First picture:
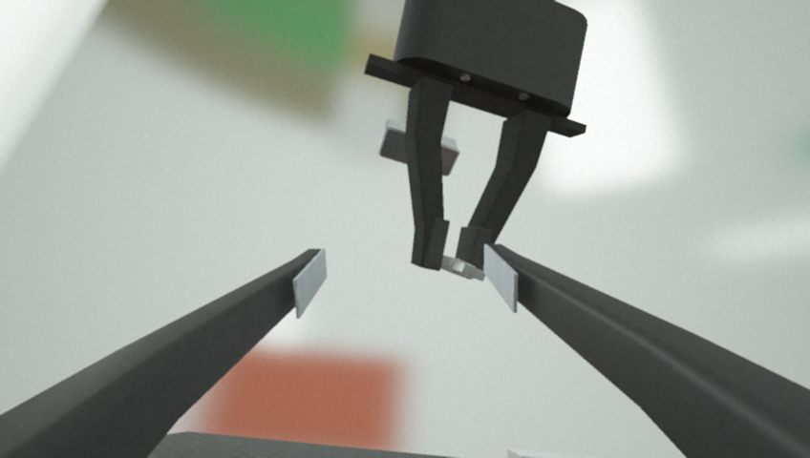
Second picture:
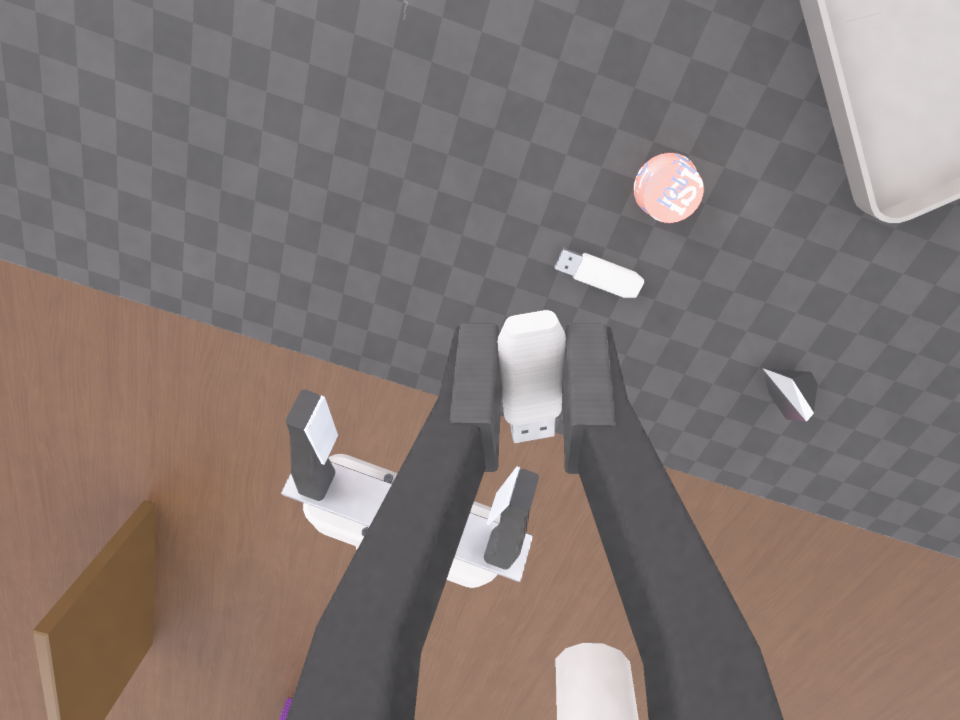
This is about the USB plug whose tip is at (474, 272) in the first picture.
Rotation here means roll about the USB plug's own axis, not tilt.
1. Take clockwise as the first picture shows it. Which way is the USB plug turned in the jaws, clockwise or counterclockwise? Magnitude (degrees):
12.3 degrees clockwise
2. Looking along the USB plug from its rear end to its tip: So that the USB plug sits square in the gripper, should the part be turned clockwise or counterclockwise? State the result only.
clockwise
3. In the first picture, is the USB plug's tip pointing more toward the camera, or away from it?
toward
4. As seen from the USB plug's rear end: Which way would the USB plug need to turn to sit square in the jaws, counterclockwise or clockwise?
clockwise
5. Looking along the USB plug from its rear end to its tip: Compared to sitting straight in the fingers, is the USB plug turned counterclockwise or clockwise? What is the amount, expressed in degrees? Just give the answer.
12.3 degrees counterclockwise
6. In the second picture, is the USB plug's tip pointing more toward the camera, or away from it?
away
